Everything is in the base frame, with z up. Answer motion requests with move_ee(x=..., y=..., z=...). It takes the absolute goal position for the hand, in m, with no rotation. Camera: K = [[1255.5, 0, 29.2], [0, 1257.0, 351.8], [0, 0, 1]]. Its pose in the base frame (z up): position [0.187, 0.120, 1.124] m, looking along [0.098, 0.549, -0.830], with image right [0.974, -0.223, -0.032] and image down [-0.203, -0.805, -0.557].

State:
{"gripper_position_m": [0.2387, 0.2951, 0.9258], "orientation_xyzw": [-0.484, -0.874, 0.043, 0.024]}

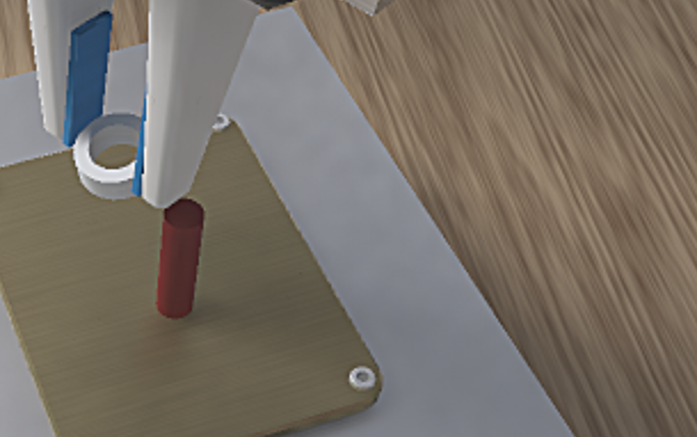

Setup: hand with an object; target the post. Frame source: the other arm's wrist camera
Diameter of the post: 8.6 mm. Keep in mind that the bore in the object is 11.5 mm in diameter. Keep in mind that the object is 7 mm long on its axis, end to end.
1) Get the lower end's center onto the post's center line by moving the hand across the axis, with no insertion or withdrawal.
move_ee(x=0.2487, y=0.2804, z=0.9258)
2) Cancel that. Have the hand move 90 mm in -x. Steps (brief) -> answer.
Now at [0.2387, 0.2951, 0.9258]
Move by [-0.0900, 0.0000, 0.0000]
x: 0.2387 - 0.0900 = 0.1487
y: 0.2951 + 0.0000 = 0.2951
z: 0.9258 + 0.0000 = 0.9258
Answer: move_ee(x=0.1487, y=0.2951, z=0.9258)
